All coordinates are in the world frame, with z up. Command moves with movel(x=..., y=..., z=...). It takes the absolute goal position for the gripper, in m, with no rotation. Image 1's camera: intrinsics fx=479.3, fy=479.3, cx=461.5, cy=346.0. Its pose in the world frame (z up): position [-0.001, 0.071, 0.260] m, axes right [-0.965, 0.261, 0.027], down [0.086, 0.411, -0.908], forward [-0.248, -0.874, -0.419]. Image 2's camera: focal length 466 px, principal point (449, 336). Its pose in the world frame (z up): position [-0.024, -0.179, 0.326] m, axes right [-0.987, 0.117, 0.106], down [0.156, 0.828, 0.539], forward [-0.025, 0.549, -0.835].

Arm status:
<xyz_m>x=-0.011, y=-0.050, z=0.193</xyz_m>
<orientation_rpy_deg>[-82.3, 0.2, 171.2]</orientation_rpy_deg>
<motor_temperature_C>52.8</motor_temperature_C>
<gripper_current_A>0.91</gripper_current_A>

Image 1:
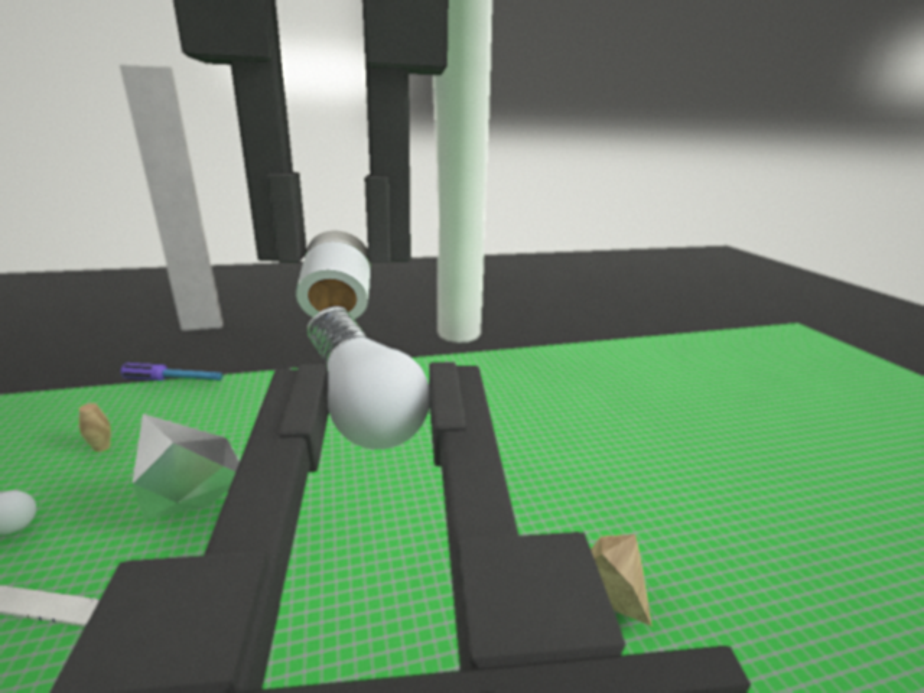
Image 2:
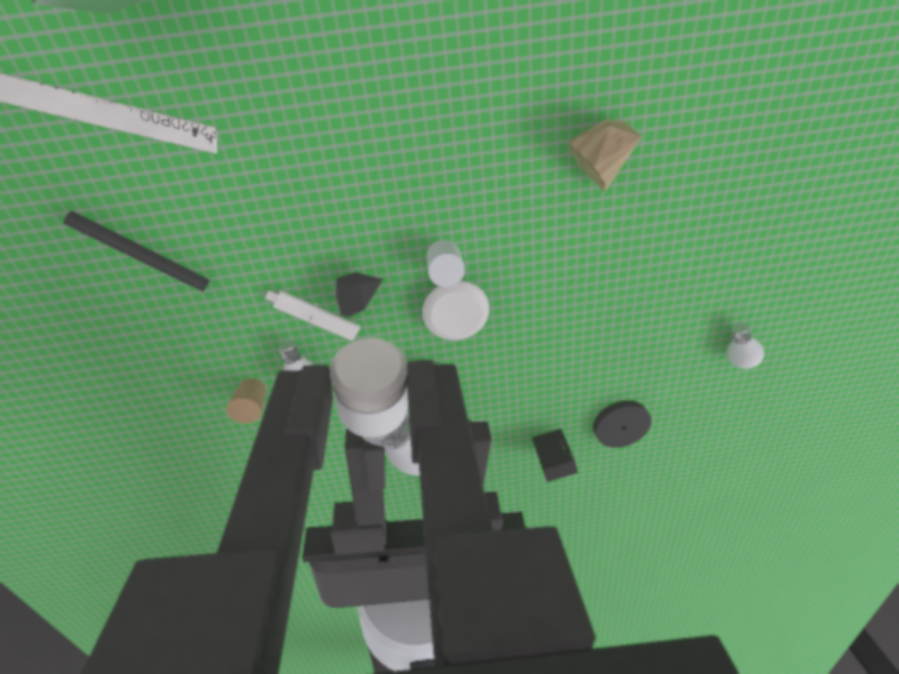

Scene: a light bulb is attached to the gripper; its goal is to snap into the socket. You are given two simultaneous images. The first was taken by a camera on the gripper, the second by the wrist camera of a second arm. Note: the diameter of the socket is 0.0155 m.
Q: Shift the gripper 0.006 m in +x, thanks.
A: movel(x=-0.005, y=-0.050, z=0.193)

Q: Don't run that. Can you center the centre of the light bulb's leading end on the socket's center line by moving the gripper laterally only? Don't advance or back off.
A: movel(x=-0.011, y=-0.050, z=0.193)
